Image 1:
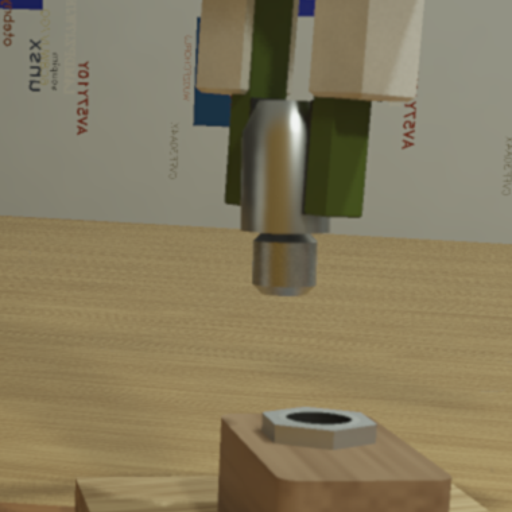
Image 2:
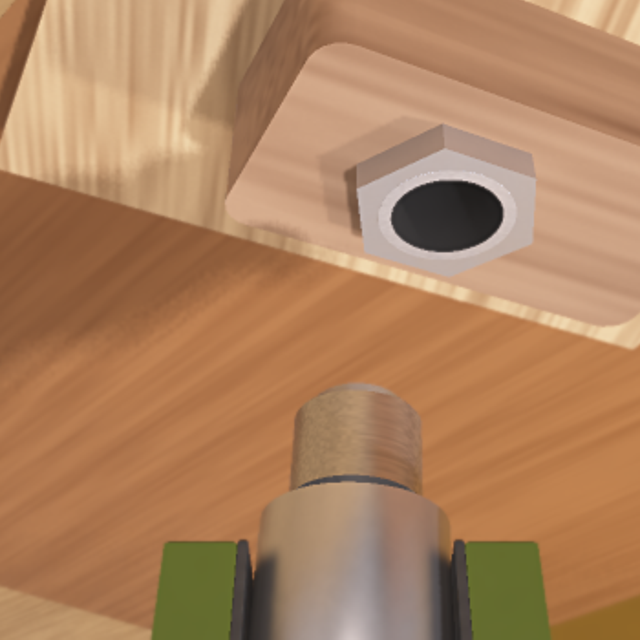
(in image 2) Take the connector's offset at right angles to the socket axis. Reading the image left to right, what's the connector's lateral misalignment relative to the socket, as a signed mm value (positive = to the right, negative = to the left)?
-12 mm
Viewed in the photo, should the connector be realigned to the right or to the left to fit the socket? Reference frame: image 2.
Right
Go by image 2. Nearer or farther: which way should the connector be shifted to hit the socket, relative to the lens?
Nearer
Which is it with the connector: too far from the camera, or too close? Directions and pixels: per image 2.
Too far from the camera, 1 mm.
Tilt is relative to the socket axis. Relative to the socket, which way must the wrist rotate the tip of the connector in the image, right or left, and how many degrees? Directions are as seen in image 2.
Left, 2 degrees
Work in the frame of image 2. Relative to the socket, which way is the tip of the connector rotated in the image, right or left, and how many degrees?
Right, 2 degrees
